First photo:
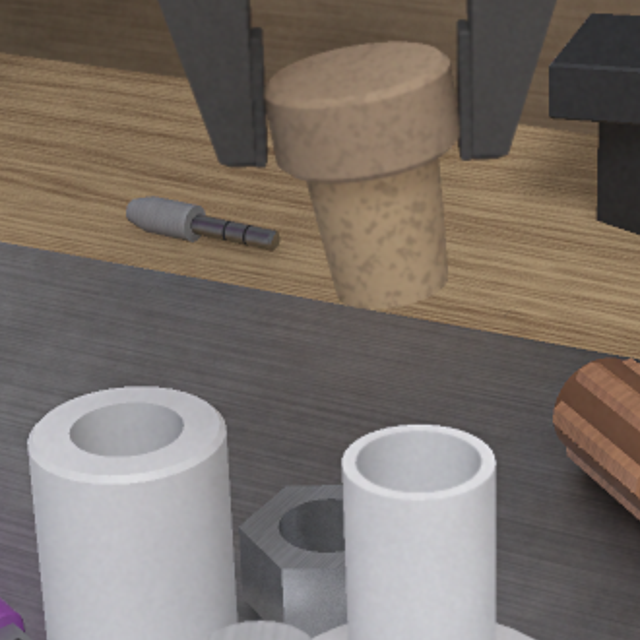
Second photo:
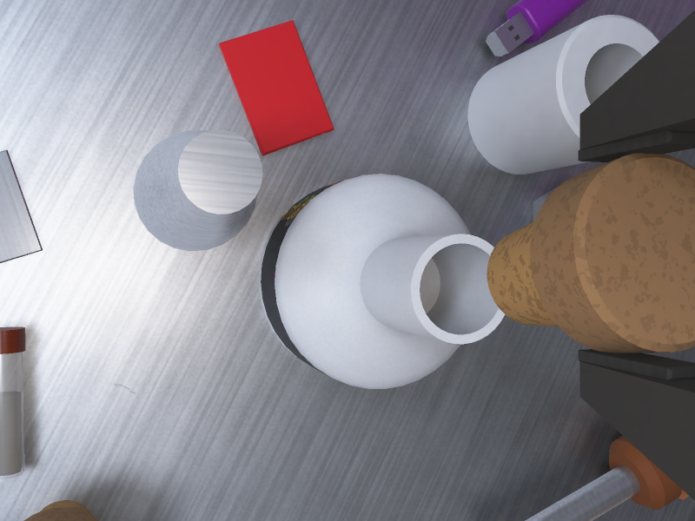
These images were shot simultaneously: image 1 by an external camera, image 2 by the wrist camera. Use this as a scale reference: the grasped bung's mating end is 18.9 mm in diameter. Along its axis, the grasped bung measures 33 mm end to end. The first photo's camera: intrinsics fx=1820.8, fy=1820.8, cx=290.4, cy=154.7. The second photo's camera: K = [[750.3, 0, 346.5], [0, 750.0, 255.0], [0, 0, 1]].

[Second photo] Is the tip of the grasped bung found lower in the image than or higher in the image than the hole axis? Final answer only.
higher
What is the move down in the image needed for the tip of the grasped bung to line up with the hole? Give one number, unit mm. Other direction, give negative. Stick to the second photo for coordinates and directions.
3.2
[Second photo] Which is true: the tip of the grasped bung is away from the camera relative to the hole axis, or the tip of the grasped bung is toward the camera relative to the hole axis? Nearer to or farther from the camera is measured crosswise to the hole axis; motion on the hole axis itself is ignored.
toward
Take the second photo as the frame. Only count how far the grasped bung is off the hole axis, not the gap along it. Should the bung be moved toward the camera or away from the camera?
away from the camera
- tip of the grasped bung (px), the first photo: (392, 284)
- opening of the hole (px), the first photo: (418, 460)
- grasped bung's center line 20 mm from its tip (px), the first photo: (370, 156)
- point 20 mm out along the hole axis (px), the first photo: (416, 341)
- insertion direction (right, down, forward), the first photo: [0.04, 0.94, 0.33]
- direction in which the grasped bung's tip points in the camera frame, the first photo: [0.18, 0.93, 0.32]
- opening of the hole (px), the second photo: (461, 289)
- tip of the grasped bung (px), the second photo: (530, 277)
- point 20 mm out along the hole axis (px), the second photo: (510, 293)
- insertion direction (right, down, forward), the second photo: [-0.30, 0.00, 0.95]
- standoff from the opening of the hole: 30.1 mm
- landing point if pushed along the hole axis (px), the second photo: (453, 273)
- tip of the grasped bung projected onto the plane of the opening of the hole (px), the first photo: (396, 467)
